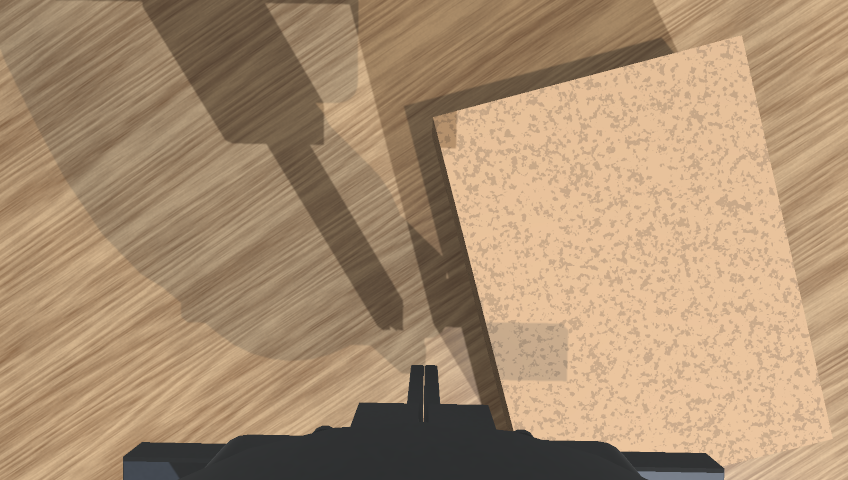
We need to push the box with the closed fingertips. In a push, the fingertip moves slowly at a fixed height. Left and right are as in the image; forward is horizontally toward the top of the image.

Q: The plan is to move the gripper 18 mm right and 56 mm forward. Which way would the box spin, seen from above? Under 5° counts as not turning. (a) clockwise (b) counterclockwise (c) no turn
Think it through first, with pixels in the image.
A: The push goes from [424, 379] to [483, 196].
In the image, it goes mostly up.
The center of mass is at [615, 274]. Projected to the push's height, it's at [610, 273].
The push's line passes left of the center of mass.
Pushing up, left of the center of mass, turns it clockwise.
Answer: a

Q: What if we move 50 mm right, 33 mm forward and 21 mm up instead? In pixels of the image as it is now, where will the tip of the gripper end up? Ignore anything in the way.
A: [618, 282]
